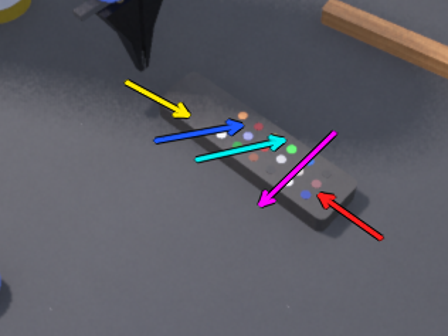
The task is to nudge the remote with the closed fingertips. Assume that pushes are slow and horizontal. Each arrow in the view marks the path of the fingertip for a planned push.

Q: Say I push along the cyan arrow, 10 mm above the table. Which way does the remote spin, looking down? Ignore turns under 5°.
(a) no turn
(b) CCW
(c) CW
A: a
